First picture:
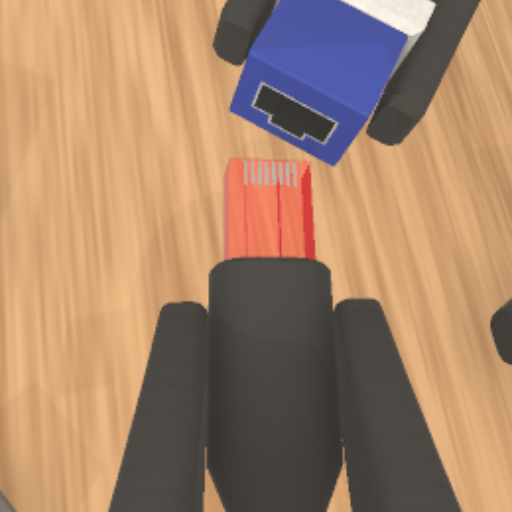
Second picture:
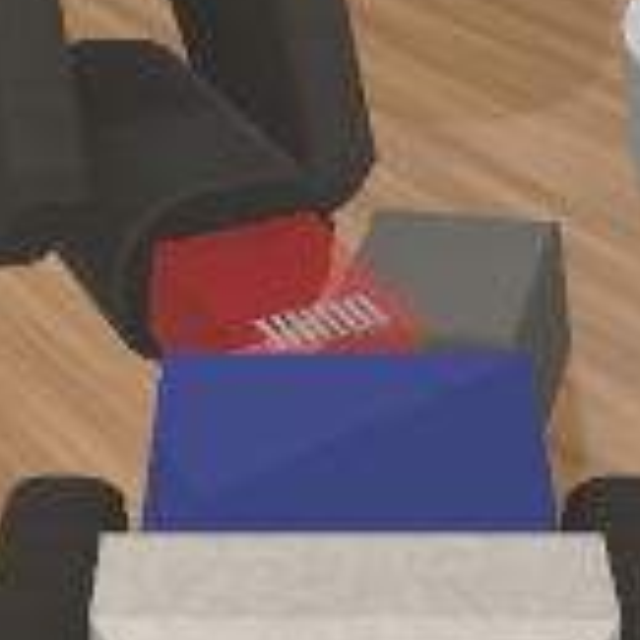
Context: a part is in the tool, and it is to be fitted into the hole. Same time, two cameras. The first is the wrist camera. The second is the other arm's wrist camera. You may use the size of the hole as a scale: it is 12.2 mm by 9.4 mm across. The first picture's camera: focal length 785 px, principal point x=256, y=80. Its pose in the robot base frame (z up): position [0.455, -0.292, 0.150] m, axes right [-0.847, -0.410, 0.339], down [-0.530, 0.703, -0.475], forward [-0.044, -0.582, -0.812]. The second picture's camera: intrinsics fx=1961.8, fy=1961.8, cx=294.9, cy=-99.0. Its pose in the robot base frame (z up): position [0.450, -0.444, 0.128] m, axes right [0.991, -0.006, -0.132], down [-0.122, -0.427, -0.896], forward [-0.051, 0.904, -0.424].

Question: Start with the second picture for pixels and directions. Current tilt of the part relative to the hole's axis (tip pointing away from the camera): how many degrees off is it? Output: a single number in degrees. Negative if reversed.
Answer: 1.2

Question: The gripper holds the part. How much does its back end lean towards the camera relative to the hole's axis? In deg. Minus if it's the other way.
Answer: 1.2

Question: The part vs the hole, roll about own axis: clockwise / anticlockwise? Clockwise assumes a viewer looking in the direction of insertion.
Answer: Anticlockwise

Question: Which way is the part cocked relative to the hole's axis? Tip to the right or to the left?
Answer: Right

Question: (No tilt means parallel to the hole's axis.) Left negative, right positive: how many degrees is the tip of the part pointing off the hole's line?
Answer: 27.6°
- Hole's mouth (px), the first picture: x=293, y=114
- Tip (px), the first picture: x=266, y=167
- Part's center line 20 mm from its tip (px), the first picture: x=270, y=307
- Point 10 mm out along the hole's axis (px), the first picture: x=265, y=166
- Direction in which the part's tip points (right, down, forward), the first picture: [-0.02, -0.87, 0.49]
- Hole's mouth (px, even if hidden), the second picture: x=343, y=494
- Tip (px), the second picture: x=337, y=388
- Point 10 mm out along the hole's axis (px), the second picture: x=340, y=389
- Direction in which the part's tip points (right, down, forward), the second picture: [0.46, 0.31, -0.83]
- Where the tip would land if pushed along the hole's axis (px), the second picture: x=340, y=494
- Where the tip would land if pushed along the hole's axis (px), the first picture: x=294, y=114

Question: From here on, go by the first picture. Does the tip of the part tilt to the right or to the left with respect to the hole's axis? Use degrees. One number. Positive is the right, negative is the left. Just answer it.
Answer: -27.6
